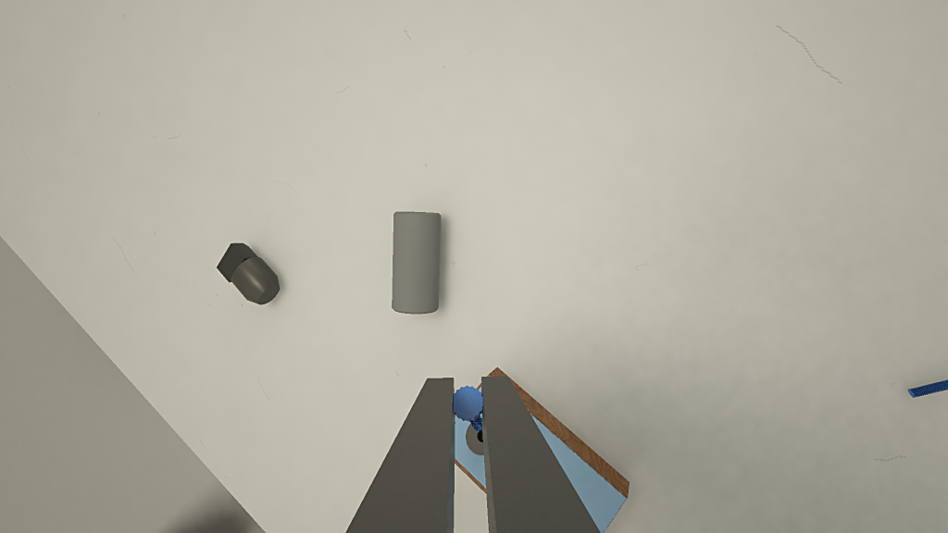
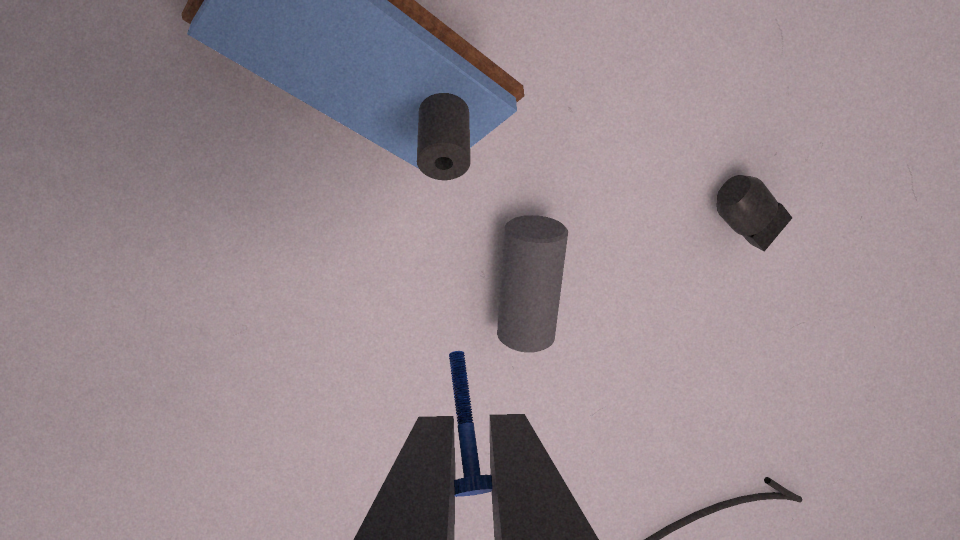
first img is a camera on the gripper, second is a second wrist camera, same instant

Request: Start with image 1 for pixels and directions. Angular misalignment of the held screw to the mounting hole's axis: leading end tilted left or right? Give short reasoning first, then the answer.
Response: Leading end at (478, 425)
20 mm back along its center line: (469, 407)
If it were straight, that would be at (480, 418)
The difference has a component of 10.3 px left
At about 4.49 px/mm, that's 10.3 / 4.49 = 2.3 mm
Its back end leans asin(2.3 / 20) = 7° that way, so its leading end points right
Final answer: right
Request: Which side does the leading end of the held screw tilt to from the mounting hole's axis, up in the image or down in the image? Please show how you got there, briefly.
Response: Leading end at (478, 425)
20 mm back along its center line: (469, 407)
If it were straight, that would be at (480, 418)
The difference has a component of 10.9 px up in the image
At about 4.69 px/mm, that's 10.9 / 4.69 = 2.3 mm
Its back end leans asin(2.3 / 20) = 7° that way, so its leading end points down in the image
Final answer: down
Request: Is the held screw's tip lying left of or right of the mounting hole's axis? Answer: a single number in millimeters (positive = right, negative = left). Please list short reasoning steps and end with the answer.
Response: Leading end at (478, 425), mounting hole at (482, 436)
Gap along the axis ≈ 47.7 mm
Pushed straight in, it lands at (475, 436)
Its miss has a component of 7.3 px left
Scale that way ≈ 2.8 px/mm
Offset = 7.3 / 2.8 = 2.6 mm
Final answer: -2.6
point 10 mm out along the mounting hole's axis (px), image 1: (483, 434)
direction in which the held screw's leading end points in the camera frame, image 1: [0.10, 0.50, 0.86]
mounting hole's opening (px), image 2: (443, 163)
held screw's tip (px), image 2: (456, 353)
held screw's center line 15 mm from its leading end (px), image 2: (466, 434)
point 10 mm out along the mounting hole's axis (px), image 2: (443, 197)
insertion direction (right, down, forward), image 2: [-0.03, -0.84, 0.55]
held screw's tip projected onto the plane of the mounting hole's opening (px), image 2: (455, 163)
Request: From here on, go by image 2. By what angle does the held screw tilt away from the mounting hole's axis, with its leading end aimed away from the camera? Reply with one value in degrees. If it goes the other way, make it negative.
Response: -7
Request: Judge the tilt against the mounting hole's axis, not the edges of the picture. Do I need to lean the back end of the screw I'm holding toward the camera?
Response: Yes.
